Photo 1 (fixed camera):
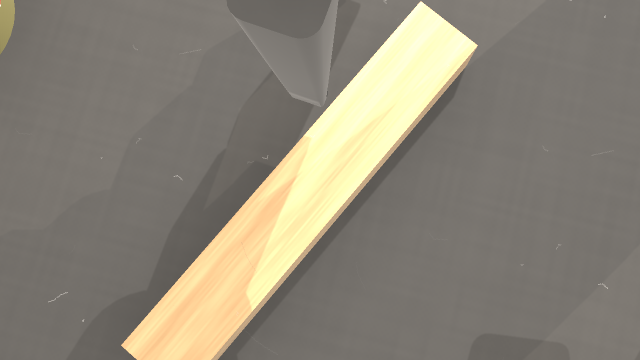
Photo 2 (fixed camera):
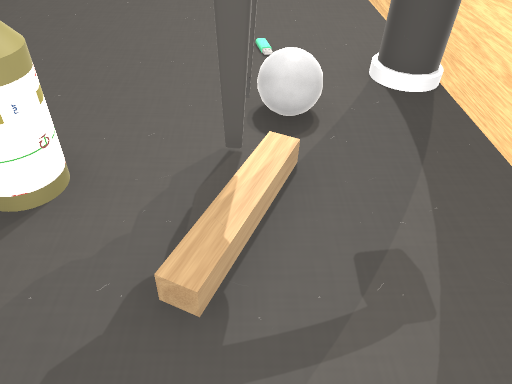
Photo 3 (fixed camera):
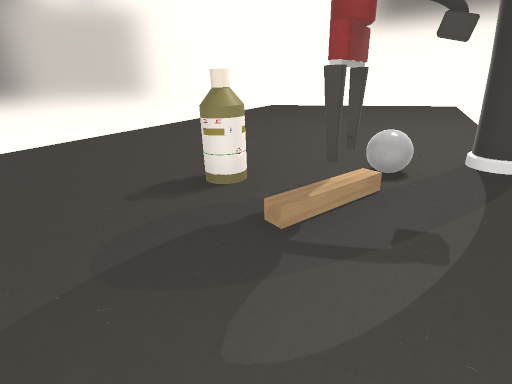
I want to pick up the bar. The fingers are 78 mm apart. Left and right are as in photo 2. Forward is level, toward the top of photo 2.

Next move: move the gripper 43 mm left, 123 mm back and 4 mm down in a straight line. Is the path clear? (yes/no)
yes
